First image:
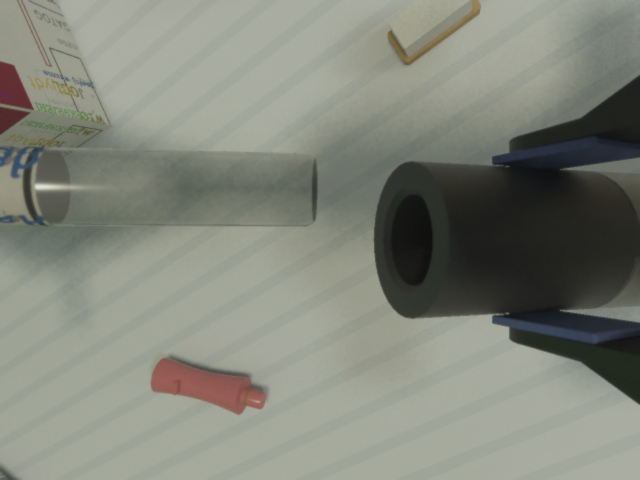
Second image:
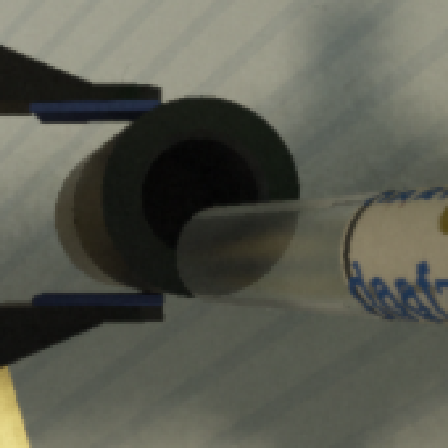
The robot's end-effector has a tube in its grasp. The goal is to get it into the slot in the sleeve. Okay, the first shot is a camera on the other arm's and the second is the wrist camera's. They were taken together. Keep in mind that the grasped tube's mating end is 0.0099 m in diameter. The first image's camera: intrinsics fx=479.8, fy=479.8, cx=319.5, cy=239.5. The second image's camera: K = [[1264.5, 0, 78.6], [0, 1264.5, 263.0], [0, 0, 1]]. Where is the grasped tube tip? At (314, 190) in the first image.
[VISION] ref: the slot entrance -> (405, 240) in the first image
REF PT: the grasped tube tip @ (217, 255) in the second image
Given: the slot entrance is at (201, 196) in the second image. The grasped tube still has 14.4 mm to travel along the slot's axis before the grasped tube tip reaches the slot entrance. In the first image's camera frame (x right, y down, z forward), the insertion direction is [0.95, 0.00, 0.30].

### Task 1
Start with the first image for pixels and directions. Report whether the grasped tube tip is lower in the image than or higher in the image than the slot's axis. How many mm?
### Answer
higher, 7 mm
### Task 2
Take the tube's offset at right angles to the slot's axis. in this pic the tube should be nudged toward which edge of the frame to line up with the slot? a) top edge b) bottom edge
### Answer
b
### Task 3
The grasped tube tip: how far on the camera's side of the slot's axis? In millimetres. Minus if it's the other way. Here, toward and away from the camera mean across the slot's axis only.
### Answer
1
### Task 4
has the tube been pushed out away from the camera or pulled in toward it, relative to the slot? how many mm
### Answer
pulled in toward the camera, 1 mm
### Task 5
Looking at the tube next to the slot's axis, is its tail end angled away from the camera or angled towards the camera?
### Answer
away
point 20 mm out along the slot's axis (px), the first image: (271, 240)
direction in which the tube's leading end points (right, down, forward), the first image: [1.00, 0.00, 0.10]
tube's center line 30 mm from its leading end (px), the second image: (373, 255)
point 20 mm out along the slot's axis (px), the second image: (243, 186)
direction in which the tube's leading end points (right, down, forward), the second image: [-0.31, 0.00, 0.95]
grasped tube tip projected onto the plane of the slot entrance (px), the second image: (190, 256)
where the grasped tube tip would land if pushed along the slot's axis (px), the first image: (410, 193)
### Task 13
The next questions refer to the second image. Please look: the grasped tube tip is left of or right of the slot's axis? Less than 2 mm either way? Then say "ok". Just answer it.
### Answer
ok
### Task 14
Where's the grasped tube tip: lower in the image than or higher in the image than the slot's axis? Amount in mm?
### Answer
lower, 7 mm
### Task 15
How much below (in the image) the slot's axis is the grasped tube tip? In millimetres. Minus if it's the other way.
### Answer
7
